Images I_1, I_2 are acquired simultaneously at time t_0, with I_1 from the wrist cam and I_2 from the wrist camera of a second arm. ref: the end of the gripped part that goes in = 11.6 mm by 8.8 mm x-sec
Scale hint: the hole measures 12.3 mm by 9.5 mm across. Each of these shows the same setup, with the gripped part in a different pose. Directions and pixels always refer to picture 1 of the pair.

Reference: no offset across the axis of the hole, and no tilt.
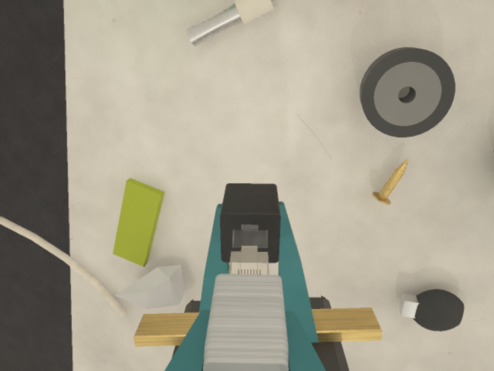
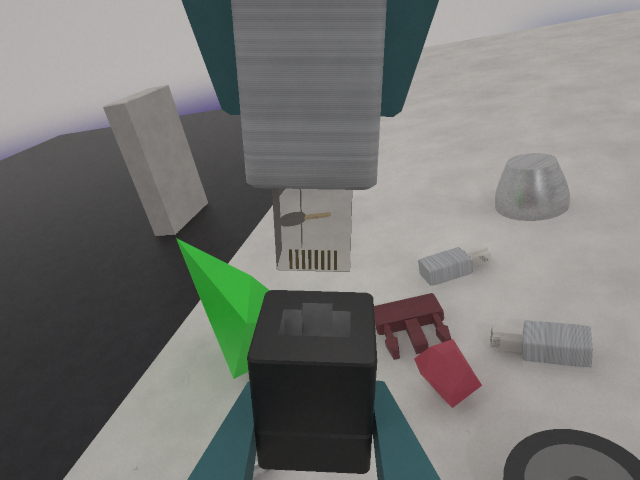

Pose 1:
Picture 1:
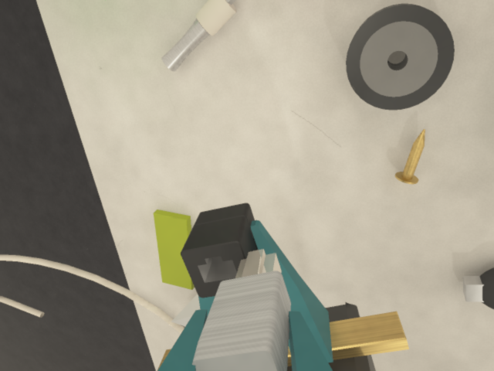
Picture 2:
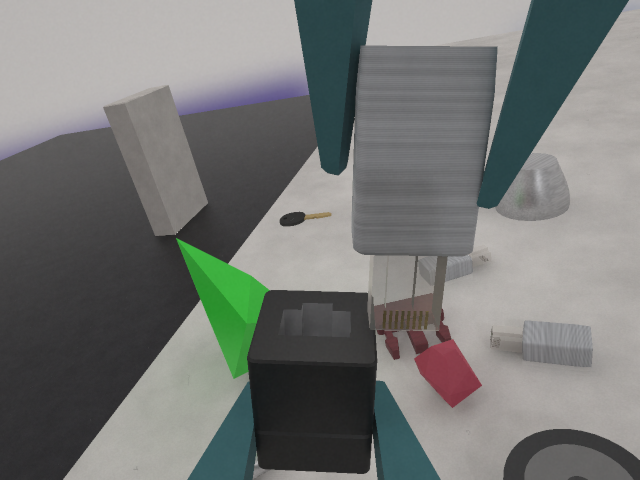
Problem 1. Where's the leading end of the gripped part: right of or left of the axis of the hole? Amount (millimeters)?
Right, 13.3 mm
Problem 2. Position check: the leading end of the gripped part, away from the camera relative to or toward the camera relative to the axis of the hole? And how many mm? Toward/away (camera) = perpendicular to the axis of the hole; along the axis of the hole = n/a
Toward, 7.2 mm
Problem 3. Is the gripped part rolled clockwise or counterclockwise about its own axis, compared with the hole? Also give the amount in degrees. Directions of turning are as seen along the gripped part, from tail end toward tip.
Counterclockwise, 2°
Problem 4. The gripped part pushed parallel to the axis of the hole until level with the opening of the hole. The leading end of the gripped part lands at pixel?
(261, 263)
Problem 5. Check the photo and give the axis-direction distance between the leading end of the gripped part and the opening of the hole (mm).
0.7 mm

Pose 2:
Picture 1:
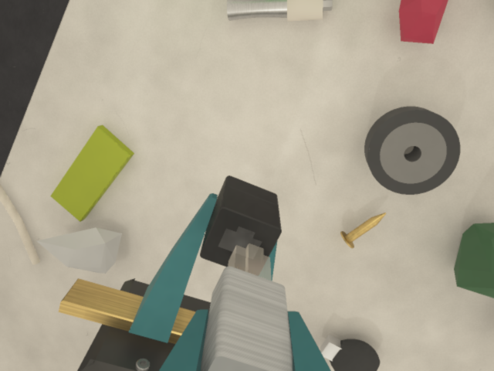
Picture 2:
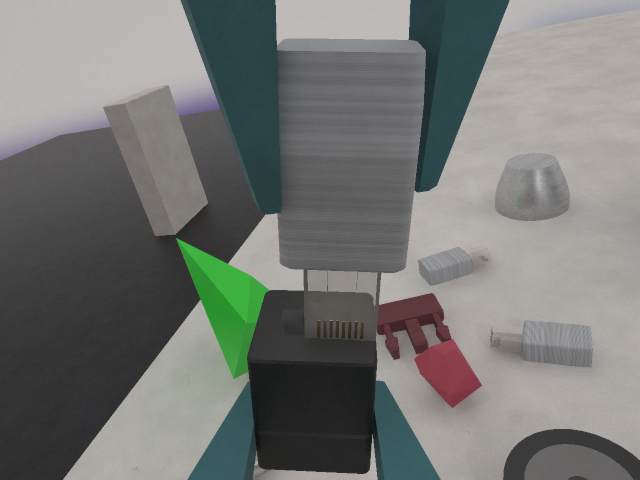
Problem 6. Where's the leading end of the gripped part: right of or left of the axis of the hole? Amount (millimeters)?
Right, 3.2 mm
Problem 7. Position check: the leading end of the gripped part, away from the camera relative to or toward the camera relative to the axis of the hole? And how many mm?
Away, 4.3 mm
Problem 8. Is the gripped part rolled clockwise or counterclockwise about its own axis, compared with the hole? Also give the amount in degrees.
0°
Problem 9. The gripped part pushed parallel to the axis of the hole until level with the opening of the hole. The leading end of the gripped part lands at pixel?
(249, 255)
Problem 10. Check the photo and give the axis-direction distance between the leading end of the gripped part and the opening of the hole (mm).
1.5 mm

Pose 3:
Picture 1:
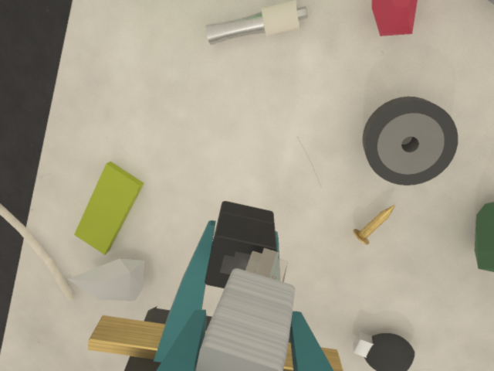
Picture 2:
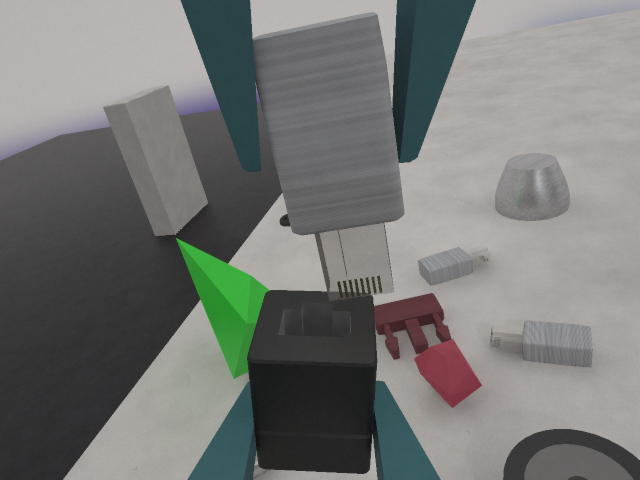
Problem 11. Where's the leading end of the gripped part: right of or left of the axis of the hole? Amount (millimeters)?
Right, 9.1 mm
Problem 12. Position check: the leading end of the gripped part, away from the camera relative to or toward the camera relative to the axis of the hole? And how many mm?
Toward, 4.1 mm
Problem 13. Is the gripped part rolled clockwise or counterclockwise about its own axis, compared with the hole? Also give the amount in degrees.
Counterclockwise, 2°
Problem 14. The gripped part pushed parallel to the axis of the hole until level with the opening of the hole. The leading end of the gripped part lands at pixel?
(267, 257)
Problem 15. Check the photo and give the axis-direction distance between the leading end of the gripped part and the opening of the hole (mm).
3.7 mm
